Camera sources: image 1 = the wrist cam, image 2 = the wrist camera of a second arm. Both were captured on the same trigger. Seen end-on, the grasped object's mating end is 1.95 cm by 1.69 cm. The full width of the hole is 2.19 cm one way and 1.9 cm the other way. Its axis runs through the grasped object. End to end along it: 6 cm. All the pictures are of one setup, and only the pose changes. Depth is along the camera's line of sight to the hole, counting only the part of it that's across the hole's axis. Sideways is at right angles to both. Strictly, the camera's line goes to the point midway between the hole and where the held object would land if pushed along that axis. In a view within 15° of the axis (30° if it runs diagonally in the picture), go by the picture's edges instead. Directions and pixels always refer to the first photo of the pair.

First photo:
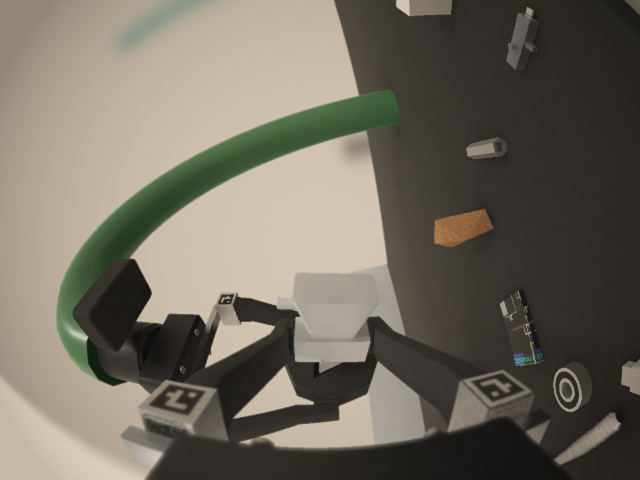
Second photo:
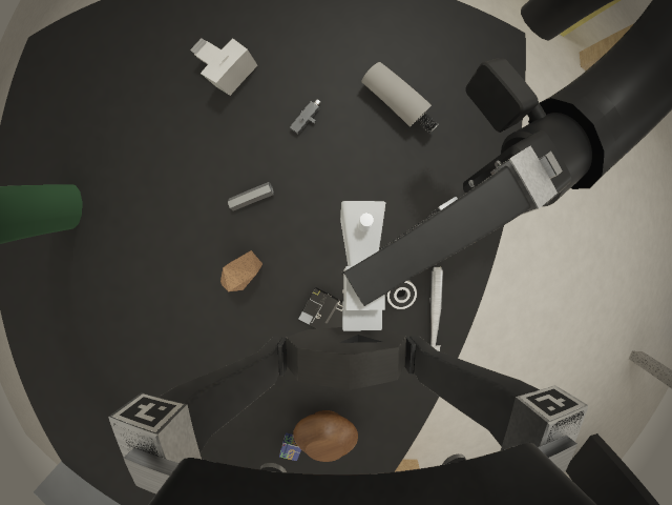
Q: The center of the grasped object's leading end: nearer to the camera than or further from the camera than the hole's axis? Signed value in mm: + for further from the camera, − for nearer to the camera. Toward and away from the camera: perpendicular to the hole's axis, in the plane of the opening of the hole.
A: -0.7
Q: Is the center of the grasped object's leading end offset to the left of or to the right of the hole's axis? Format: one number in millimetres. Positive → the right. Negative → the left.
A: 2.9
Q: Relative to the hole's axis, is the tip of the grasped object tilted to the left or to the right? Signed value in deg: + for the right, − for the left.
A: -1.6
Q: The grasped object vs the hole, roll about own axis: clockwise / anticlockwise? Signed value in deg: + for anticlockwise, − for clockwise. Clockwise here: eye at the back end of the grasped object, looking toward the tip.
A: 0.0
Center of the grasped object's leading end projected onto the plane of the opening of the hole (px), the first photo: [328, 364]
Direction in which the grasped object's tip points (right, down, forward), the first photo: [-0.03, 0.85, 0.52]

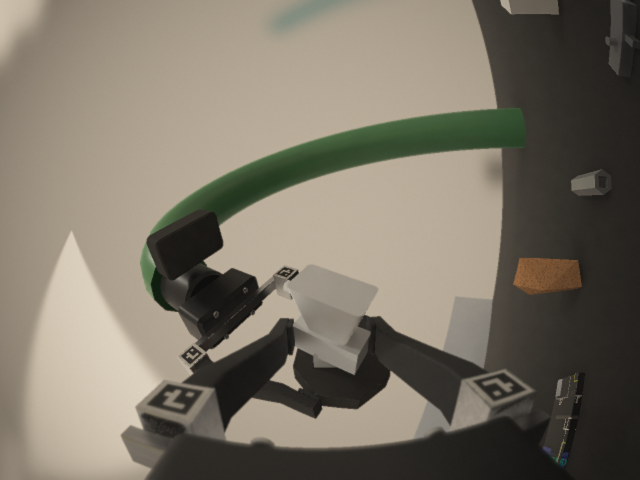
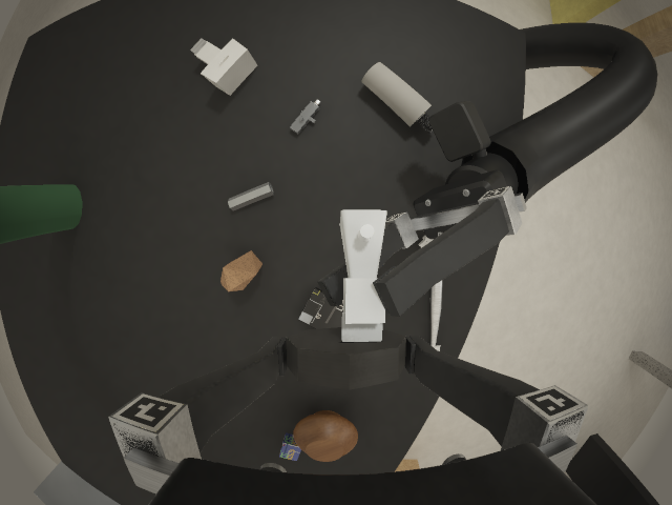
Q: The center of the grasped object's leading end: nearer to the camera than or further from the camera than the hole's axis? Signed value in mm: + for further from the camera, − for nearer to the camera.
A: -0.4
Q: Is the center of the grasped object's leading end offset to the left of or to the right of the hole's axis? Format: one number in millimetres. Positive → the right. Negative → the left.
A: -0.3
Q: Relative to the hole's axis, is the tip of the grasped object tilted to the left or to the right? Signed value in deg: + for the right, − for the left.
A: 0.1
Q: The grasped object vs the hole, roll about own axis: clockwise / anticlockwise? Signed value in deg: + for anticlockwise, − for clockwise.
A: 0.0
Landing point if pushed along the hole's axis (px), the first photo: [330, 360]
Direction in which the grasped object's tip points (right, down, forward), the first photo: [0.01, 0.85, 0.52]

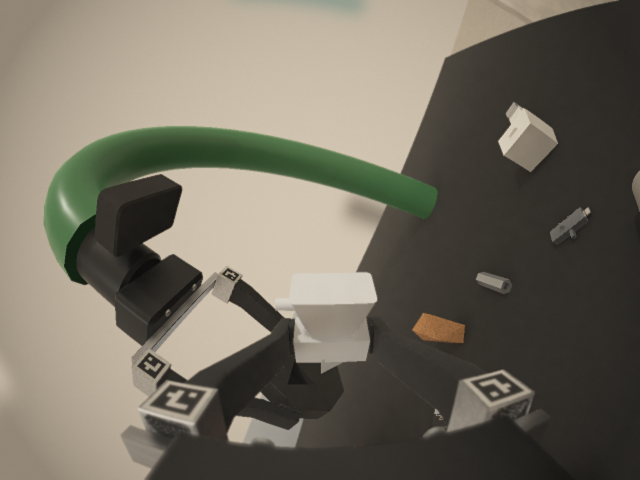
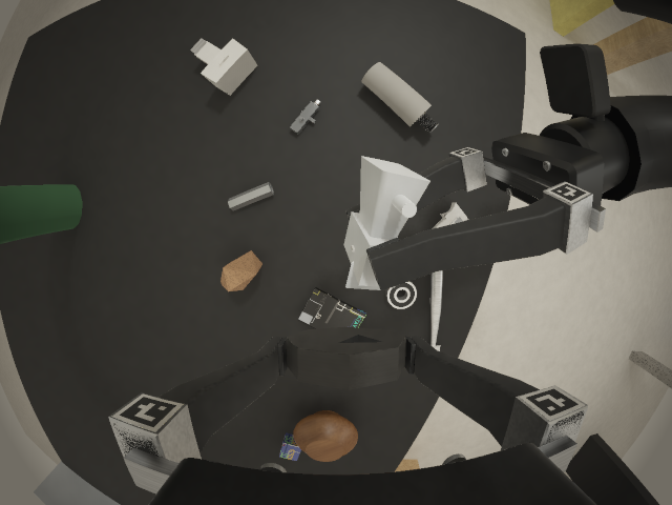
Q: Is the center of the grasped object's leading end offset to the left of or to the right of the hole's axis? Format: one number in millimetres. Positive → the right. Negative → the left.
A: 5.7
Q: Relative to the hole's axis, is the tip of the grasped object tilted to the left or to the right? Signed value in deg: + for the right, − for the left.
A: 22.8
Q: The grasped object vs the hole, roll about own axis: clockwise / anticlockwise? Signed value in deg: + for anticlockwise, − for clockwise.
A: 11.4
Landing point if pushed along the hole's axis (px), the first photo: [306, 381]
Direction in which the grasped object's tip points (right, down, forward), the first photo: [0.01, 0.85, 0.52]
